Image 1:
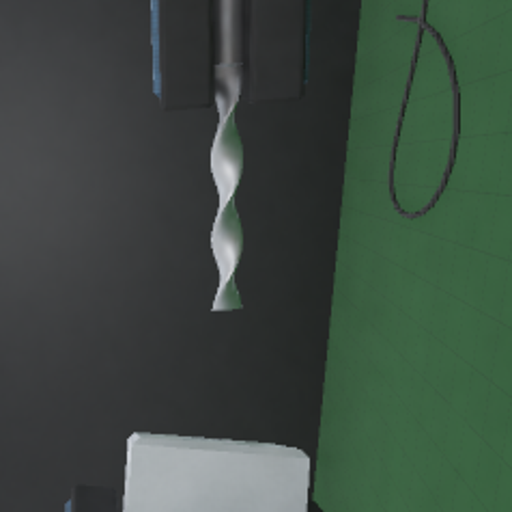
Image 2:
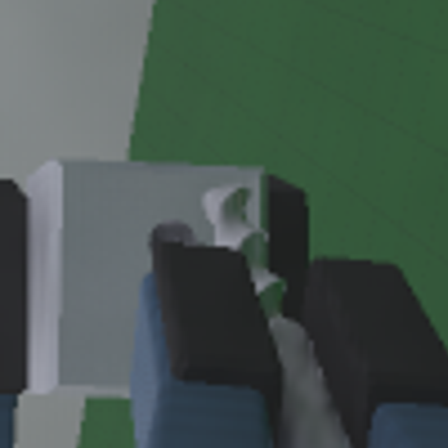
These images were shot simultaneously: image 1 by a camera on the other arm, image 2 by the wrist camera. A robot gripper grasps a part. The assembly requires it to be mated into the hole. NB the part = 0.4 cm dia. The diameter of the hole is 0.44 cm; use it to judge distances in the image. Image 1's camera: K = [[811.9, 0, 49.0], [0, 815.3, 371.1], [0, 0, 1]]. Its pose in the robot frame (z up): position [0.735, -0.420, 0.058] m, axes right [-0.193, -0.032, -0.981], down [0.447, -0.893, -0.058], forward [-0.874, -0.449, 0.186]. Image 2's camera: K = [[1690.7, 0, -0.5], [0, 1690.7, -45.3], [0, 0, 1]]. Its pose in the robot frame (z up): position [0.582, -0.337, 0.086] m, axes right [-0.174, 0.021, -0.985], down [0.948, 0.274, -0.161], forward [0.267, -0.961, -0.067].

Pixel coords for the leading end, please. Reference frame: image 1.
(227, 308)

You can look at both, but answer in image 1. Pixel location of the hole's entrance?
(215, 440)

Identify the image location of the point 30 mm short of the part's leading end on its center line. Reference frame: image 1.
(226, 65)

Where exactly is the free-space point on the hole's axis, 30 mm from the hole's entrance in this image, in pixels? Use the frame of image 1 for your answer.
(231, 208)

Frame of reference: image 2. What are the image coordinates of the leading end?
(227, 196)

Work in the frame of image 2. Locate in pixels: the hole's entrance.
(173, 244)

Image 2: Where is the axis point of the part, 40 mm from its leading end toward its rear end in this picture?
(301, 417)

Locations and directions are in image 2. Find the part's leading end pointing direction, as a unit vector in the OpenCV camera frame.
[0.03, -0.17, 0.98]

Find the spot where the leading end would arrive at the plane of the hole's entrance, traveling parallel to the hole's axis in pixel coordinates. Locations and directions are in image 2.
(180, 214)

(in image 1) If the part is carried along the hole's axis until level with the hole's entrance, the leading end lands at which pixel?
(218, 439)

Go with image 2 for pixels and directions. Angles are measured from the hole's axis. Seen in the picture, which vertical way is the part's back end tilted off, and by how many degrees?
Down, 23°

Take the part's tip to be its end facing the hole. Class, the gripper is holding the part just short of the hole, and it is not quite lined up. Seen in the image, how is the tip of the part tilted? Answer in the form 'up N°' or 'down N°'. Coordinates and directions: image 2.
up 23°

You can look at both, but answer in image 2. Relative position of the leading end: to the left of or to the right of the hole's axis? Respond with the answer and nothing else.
Right

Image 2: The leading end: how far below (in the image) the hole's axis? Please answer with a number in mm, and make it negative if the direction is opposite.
-2.6

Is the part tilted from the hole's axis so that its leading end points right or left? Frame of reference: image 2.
Right
